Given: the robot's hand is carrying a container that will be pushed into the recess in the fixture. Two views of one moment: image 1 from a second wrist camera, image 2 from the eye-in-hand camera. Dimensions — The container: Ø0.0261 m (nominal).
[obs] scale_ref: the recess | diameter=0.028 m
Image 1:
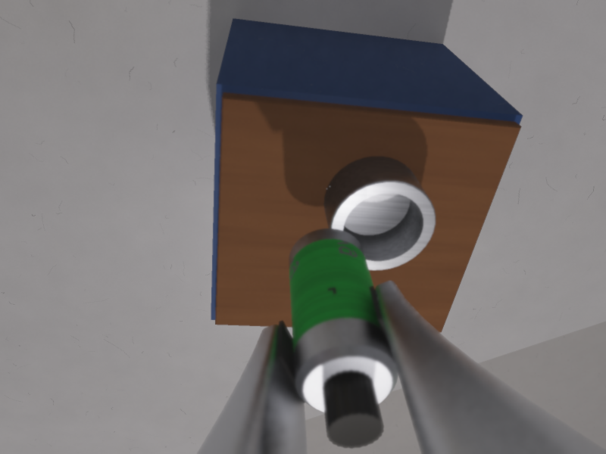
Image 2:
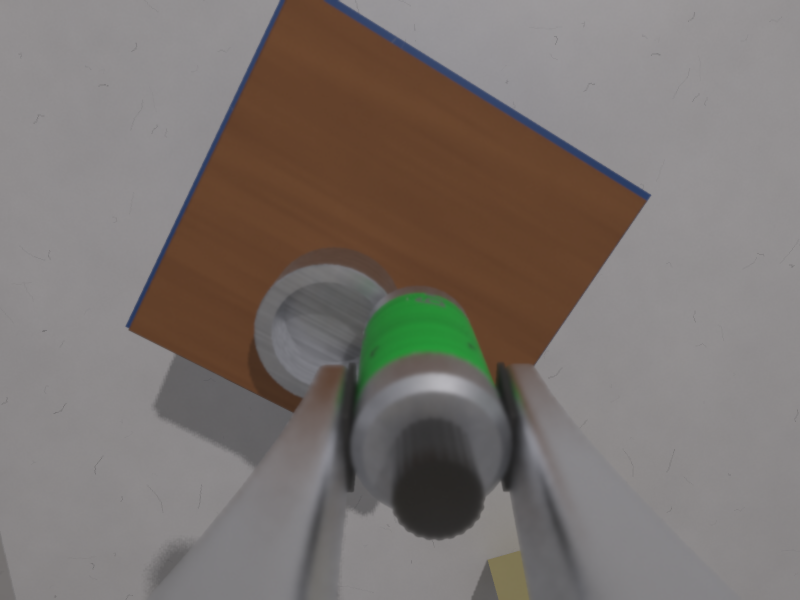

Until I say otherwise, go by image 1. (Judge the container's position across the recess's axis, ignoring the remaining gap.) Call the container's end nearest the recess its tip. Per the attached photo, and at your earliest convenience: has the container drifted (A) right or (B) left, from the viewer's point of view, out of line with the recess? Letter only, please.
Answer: B
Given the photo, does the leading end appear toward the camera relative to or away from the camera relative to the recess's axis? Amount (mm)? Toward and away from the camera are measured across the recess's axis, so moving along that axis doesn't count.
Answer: Away, 3.4 mm
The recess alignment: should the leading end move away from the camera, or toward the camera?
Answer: Toward
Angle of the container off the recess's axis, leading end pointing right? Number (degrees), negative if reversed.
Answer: 1
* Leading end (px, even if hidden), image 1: (325, 256)
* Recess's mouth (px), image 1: (383, 228)
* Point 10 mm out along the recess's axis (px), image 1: (390, 245)
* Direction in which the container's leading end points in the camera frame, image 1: [-0.06, -0.54, 0.84]
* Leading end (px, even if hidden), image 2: (417, 334)
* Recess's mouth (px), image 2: (328, 336)
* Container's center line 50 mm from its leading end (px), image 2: (430, 439)
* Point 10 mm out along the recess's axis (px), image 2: (323, 351)
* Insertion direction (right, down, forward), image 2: [-0.01, -0.28, 0.96]
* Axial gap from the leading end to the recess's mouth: 1.6 mm
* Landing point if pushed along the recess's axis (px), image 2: (416, 332)
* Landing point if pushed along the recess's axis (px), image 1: (325, 253)
